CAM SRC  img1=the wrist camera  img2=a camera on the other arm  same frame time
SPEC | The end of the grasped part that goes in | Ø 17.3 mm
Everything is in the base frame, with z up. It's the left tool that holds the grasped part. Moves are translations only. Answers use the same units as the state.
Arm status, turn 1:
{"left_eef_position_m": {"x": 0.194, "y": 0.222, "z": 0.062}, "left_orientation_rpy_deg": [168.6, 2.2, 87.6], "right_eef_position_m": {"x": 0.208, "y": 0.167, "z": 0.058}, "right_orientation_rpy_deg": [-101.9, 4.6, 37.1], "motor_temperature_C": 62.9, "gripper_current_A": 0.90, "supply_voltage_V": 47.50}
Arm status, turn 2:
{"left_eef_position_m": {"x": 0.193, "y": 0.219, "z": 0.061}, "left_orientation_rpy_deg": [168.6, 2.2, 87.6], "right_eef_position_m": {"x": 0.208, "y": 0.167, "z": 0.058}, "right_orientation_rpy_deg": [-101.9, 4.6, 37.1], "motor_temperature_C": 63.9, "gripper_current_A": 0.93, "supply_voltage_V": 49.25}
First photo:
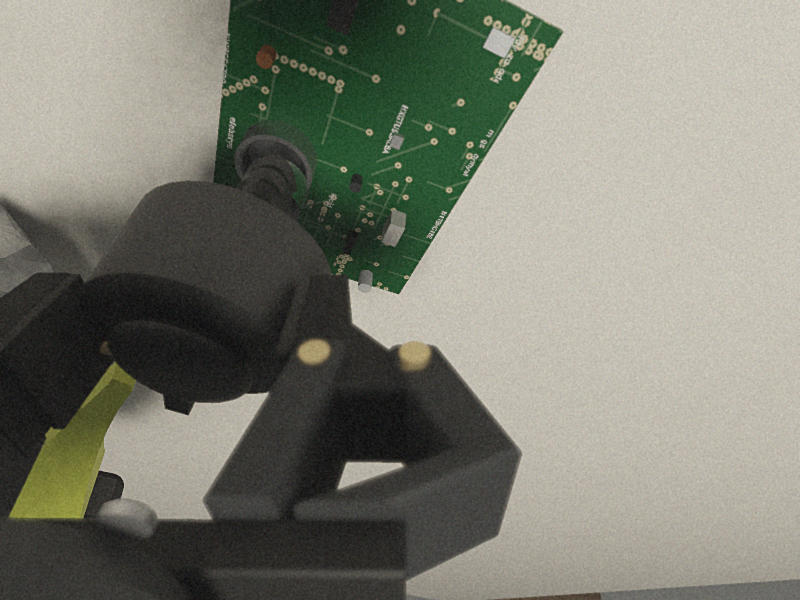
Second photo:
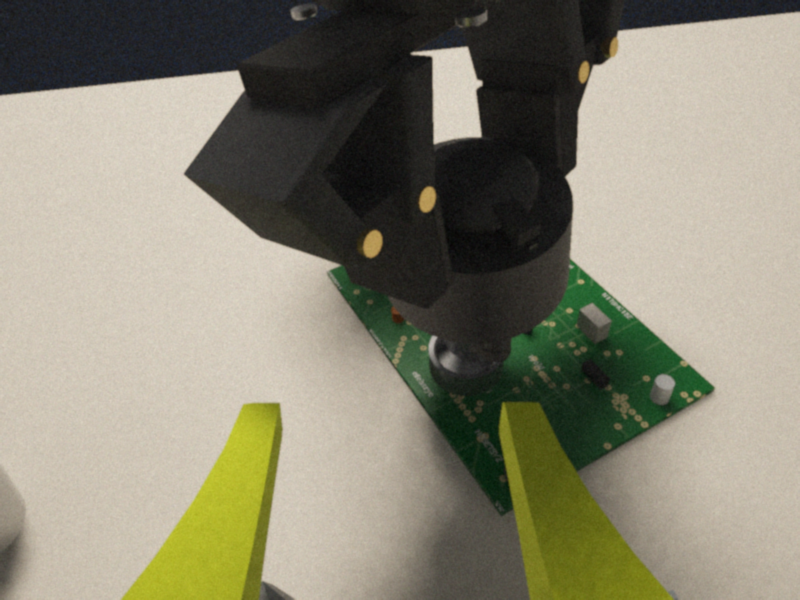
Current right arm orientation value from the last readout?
[-101.9, 4.6, 37.1]
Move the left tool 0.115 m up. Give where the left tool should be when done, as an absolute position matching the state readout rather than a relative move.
{"x": 0.193, "y": 0.219, "z": 0.176}
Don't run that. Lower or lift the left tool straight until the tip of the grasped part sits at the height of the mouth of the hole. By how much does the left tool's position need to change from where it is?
{"x": 0.000, "y": 0.000, "z": -0.003}
